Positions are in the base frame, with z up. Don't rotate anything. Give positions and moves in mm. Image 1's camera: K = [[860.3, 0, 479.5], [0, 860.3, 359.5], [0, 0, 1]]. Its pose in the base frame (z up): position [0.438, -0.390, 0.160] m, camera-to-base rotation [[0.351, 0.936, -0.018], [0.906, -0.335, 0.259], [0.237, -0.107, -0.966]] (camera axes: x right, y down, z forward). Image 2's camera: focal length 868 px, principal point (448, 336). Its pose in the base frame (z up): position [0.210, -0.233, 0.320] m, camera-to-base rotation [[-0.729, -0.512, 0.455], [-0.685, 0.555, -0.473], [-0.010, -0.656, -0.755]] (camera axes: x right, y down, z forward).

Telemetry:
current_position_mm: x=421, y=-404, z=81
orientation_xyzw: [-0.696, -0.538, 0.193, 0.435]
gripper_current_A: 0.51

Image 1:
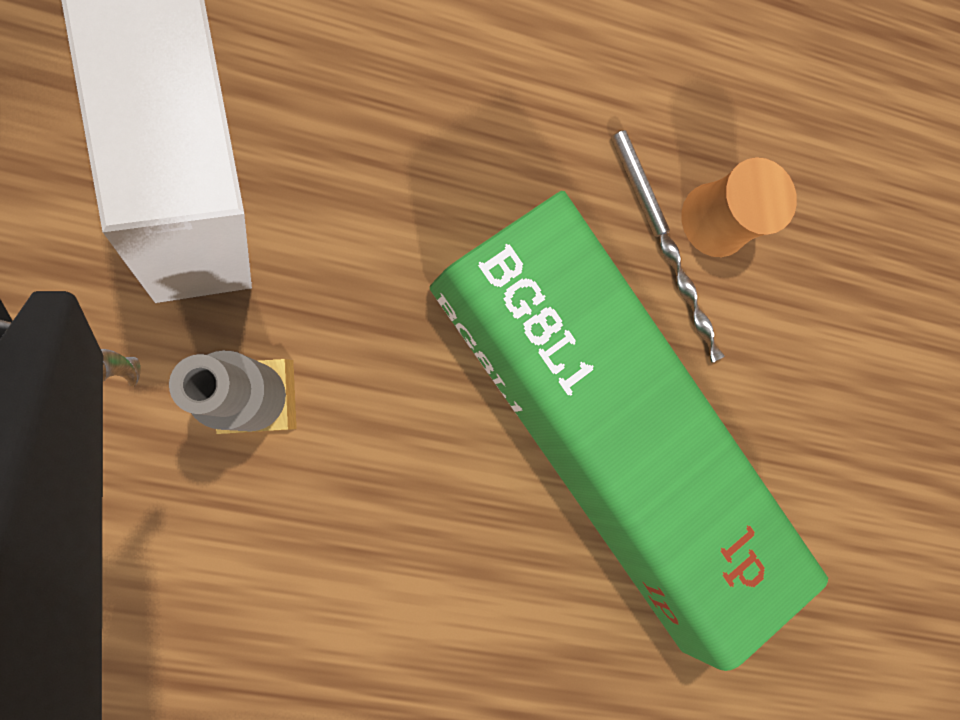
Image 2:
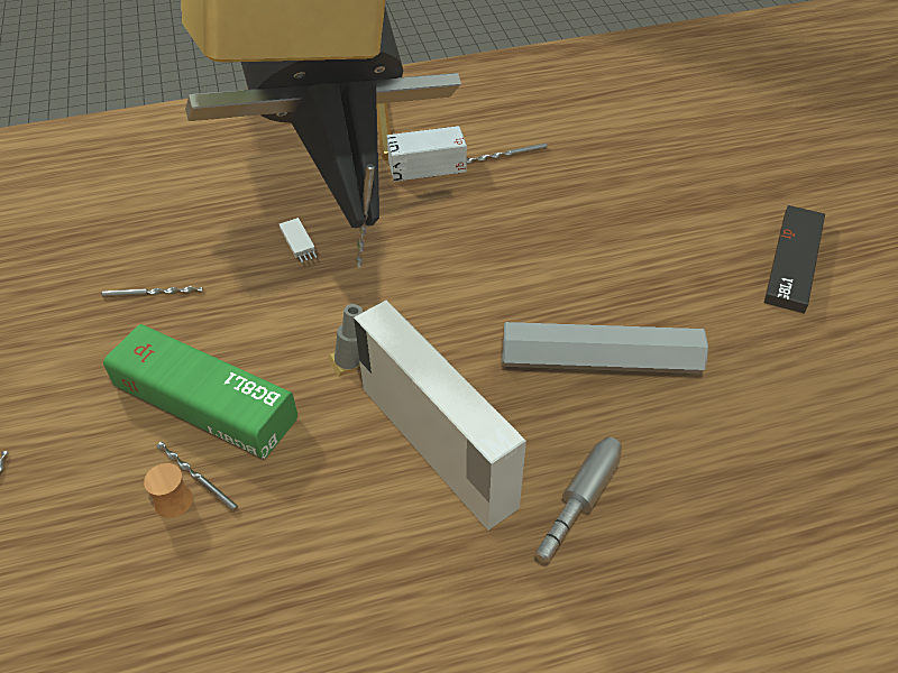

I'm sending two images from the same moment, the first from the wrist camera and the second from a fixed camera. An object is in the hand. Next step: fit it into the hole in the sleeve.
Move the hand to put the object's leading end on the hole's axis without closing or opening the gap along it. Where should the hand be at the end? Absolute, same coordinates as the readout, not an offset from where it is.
x=421, y=-404, z=81
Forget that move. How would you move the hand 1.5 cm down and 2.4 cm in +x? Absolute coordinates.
x=445, y=-404, z=66
